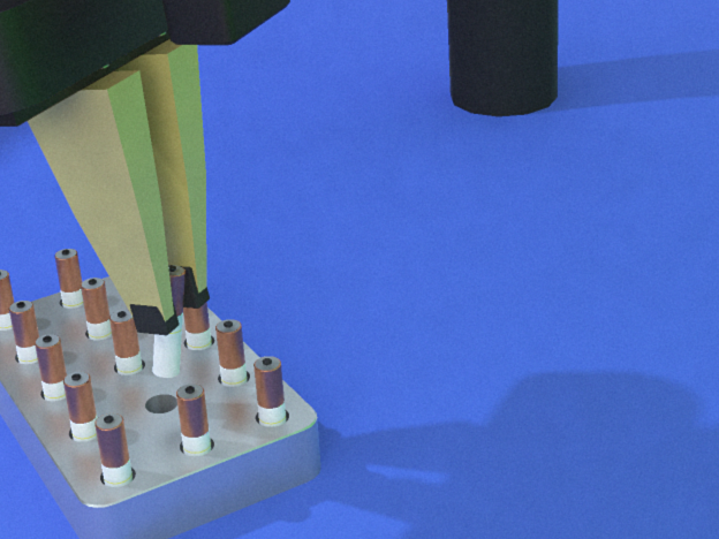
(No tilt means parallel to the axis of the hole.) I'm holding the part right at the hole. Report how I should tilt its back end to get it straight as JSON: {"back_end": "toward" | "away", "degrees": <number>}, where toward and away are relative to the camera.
{"back_end": "toward", "degrees": 3.5}

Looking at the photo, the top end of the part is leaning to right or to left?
right

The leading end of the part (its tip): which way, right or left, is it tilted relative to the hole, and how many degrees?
Left, 9.5°

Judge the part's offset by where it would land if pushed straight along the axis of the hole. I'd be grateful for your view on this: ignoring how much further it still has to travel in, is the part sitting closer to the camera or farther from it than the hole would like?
closer

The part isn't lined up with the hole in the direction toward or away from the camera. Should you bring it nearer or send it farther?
Farther

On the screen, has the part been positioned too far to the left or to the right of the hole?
It has been positioned too far to the right.

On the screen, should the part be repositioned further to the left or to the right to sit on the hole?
It should be repositioned further to the left.
